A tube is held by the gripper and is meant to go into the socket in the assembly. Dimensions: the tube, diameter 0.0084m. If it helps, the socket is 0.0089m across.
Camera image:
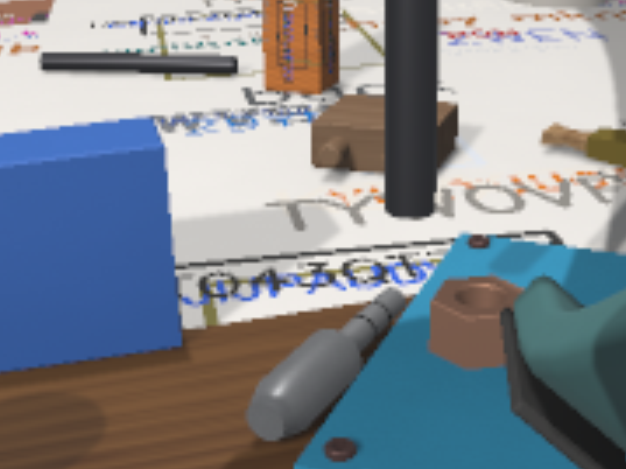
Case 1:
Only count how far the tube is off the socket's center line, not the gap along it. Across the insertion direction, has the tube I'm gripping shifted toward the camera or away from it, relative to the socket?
It has shifted toward the camera.
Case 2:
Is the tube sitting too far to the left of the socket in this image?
Yes
